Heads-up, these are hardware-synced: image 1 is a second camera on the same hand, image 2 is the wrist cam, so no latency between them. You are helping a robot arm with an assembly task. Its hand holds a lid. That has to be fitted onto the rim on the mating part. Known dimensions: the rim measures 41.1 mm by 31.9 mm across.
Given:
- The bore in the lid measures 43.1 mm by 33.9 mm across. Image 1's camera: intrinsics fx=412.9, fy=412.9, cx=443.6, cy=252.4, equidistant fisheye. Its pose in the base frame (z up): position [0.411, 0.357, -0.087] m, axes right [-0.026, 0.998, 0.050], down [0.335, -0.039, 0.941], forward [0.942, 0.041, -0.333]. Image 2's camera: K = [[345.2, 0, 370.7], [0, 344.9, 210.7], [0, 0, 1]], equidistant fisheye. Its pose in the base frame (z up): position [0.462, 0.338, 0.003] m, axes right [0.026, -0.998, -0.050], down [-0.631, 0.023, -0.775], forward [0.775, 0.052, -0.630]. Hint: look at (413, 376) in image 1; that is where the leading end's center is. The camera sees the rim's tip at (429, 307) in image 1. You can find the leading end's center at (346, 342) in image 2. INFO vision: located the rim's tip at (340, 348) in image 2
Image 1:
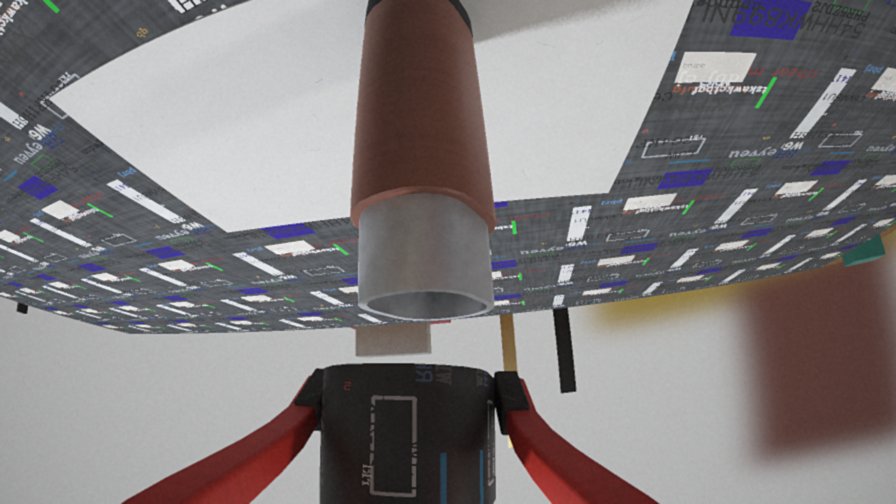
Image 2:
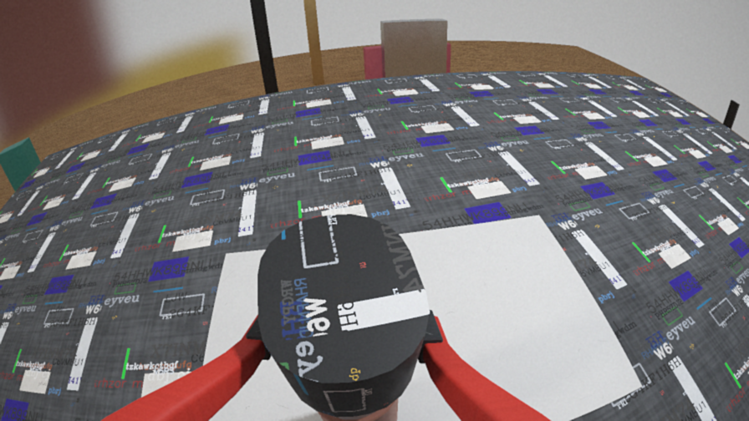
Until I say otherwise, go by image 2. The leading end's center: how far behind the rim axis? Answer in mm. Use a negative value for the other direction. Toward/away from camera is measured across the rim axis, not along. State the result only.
-9
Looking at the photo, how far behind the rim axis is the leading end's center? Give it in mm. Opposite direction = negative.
-9
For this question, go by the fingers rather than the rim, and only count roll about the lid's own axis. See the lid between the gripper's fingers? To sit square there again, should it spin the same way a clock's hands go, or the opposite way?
It should spin the same way as a clock's hands, by 12°.
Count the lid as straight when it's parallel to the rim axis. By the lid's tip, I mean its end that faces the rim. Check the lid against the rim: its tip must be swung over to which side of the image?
Right
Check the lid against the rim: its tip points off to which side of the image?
Left
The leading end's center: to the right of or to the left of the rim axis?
right
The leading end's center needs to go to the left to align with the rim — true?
yes
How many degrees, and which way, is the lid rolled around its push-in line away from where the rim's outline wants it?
16° clockwise.
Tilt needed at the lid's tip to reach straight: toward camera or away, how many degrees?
Toward, 5°
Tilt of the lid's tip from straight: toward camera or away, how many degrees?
Away, 5°
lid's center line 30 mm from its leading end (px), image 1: (412, 495)
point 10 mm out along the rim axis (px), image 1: (430, 343)
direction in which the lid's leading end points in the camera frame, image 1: [0.00, -0.92, 0.40]
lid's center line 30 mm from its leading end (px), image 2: (338, 288)
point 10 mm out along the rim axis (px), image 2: (337, 335)
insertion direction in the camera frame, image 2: [0.05, 0.78, 0.63]
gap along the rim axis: 19 mm
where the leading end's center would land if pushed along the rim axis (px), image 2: (352, 367)
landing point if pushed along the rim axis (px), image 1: (410, 301)
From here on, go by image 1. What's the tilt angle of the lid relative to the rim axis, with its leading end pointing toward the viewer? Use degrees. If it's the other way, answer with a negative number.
-4
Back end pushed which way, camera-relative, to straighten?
Away from the camera.
